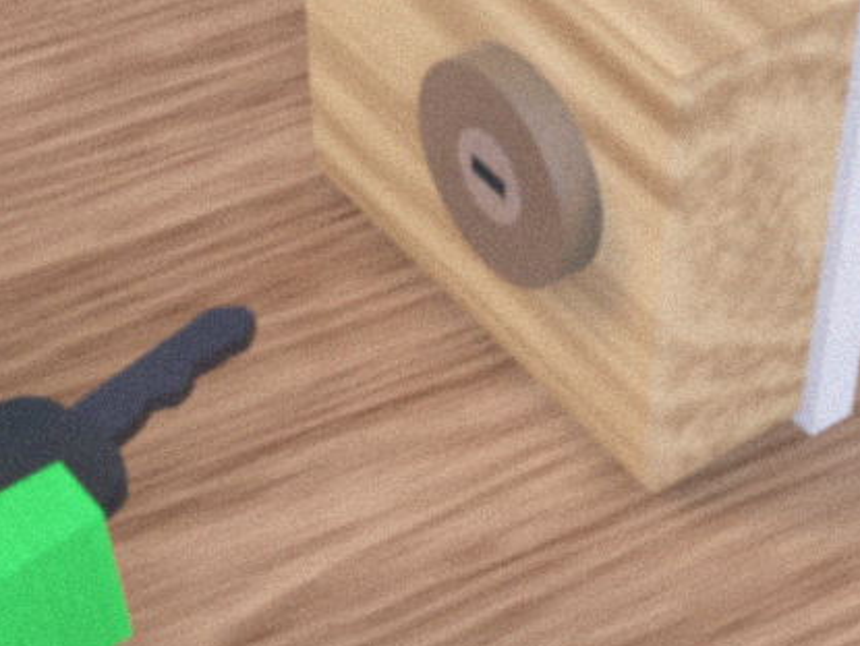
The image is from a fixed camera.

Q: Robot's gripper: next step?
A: Tilt the grasped key's tail end 9° toward the top of the picture and 7° further from the camera, pivoting on its tip. Shift the grasped key 2.9 mm toward the top of the picture and 5.7 mm further from the camera. Then slide it straight in.
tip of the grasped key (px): [250, 317]
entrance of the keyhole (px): [488, 176]
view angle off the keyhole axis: 63°
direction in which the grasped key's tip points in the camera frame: [0.66, -0.55, 0.51]
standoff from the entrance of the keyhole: 38.9 mm
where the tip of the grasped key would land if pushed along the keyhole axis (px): [517, 189]
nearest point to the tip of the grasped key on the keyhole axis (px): [224, 302]
